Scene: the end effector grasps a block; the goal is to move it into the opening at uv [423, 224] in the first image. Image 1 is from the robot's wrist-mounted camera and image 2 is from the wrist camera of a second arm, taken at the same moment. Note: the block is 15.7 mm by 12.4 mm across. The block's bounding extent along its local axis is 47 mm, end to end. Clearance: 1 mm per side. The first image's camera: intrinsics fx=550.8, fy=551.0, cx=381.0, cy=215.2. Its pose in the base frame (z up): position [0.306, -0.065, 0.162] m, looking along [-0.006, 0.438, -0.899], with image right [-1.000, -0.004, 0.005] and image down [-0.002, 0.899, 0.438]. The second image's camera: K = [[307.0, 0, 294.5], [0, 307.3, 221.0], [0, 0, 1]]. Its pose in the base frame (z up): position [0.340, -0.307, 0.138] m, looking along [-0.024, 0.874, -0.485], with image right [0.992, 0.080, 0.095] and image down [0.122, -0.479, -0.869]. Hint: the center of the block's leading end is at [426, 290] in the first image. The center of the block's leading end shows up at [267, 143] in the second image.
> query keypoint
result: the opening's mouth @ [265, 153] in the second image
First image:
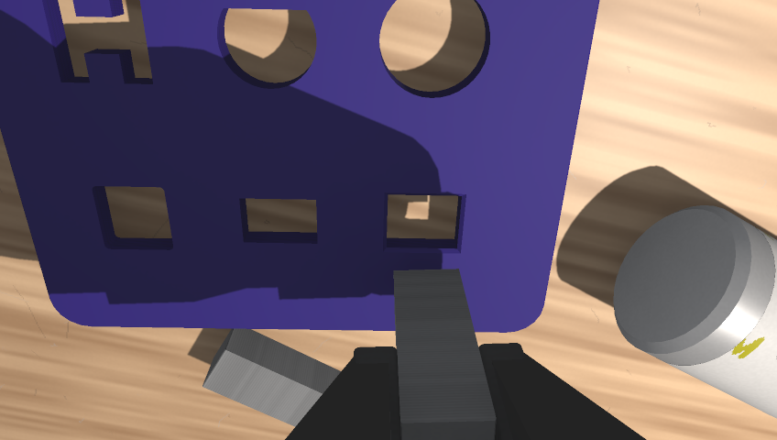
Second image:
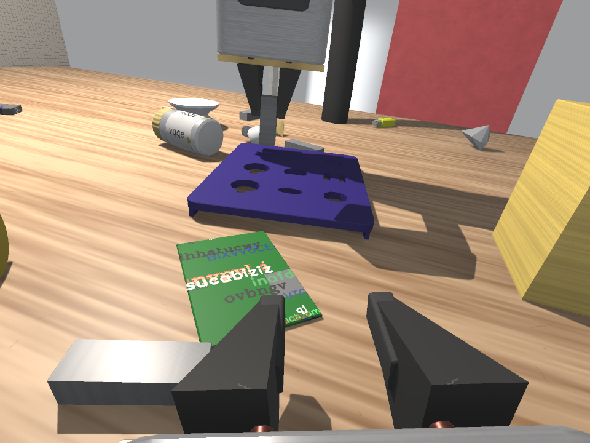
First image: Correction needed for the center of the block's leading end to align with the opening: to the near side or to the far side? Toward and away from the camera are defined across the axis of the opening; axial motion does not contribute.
Near side
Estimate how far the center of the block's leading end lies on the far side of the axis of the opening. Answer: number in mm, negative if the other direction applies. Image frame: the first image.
15.1
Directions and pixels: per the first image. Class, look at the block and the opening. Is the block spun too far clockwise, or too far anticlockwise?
anticlockwise
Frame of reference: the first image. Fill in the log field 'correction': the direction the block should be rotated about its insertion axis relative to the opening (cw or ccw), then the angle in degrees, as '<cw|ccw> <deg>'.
cw 3
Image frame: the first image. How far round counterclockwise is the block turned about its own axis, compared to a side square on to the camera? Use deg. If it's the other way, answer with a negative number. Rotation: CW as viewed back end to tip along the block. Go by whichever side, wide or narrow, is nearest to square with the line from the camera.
-7
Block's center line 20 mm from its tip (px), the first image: [433, 343]
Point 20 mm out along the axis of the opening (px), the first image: [430, 267]
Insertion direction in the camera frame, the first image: [0.00, -0.44, 0.90]
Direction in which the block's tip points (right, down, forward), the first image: [0.00, -0.44, 0.90]
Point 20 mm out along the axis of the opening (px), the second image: [266, 134]
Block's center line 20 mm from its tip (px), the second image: [268, 124]
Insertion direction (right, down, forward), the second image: [-0.10, 0.87, 0.48]
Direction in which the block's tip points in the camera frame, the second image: [-0.10, 0.87, 0.48]
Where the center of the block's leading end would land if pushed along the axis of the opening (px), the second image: [267, 149]
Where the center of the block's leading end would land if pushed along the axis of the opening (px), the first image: [424, 277]
